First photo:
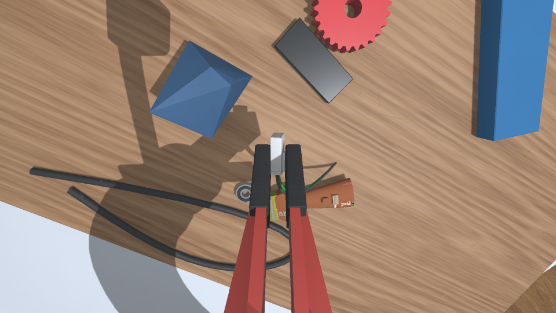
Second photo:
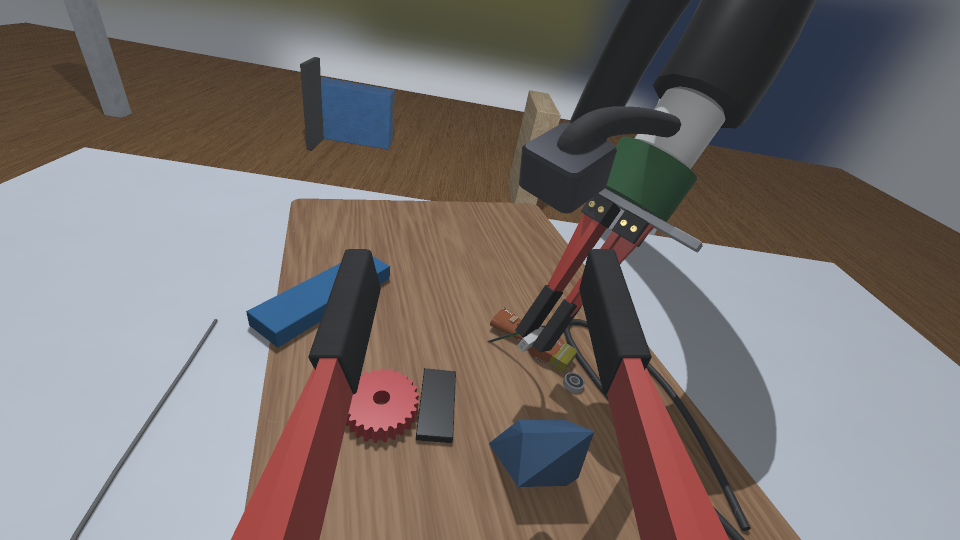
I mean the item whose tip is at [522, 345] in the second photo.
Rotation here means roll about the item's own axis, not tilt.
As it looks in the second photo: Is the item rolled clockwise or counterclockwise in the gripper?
Clockwise
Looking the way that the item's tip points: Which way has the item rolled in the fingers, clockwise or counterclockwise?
Counterclockwise
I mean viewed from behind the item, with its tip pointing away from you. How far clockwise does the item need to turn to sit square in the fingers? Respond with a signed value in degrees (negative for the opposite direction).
10.3
